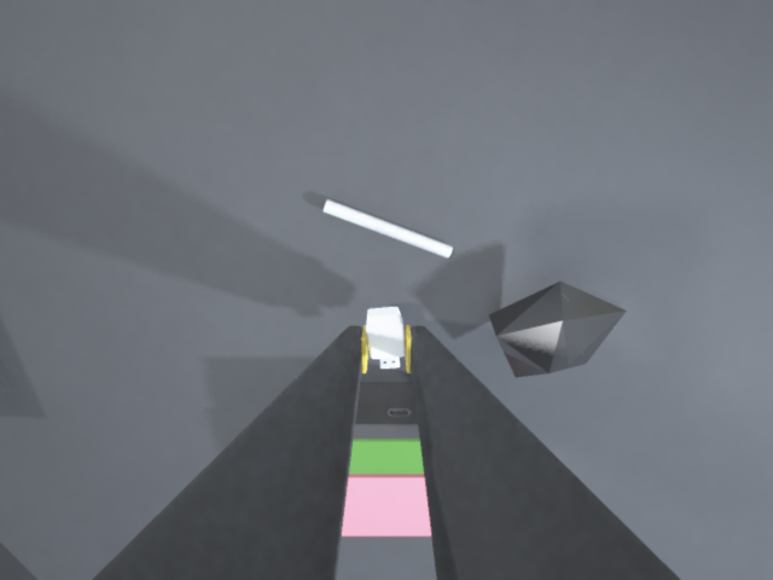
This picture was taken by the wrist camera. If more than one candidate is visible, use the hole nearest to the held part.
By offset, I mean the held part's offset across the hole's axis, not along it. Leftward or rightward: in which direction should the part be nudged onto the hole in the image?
Rightward
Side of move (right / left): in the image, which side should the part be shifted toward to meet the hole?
Right
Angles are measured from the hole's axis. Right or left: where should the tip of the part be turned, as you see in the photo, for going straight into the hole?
left
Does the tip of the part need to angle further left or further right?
Further left
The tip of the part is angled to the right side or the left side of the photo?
It is angled to the right side.
